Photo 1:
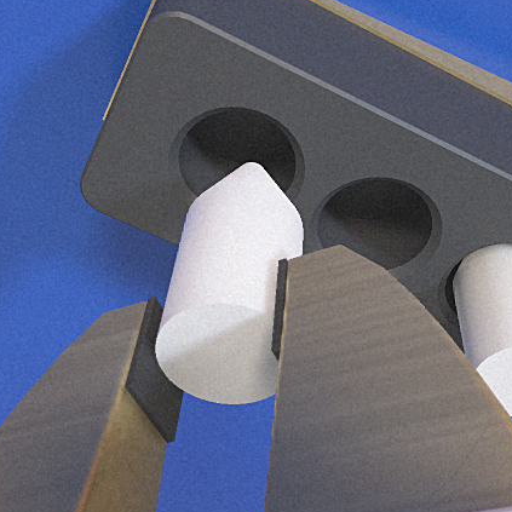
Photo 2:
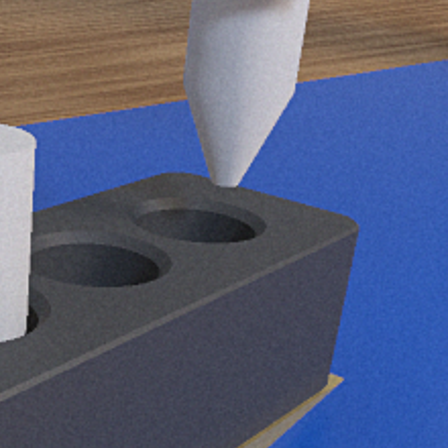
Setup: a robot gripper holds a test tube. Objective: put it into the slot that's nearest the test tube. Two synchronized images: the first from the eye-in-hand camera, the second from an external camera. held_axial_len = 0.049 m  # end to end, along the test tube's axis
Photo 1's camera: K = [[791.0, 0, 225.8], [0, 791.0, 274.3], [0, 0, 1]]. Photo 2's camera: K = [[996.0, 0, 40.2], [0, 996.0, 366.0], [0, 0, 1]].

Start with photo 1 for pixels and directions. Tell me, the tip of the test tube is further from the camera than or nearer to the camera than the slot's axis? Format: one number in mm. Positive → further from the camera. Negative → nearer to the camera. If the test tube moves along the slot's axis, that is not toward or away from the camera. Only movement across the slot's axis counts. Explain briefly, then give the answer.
Photo 1: tip at [251, 173], slot at [236, 169]
Photo 2: tip at [224, 182], slot at [196, 219]
Let g be the gap along the axis, d the offset away from photo 1's camera, and s the offset to the right in photo 1
s ≈ 3.2 mm
In photo 1 it looks 0.4 mm out along the axis: 0.54 g + 0.84 d - 0.02 s = 0.4
In photo 2 it looks 7.5 mm out along the axis: 0.95 g + 0.07 d - 0.3 s = 7.5
Solving: g = 9.3 mm, d = -5.4 mm
Final answer: -5.4
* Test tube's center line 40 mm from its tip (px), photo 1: [231, 315]
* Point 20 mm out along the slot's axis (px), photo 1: [226, 226]
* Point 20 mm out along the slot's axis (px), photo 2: [209, 120]
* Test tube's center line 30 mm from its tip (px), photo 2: [247, 20]
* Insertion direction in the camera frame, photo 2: [-0.05, 0.89, 0.46]
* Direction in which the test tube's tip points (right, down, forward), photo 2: [-0.05, 0.89, 0.46]
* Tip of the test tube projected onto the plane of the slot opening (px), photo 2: [218, 228]
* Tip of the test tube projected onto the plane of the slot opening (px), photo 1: [255, 148]
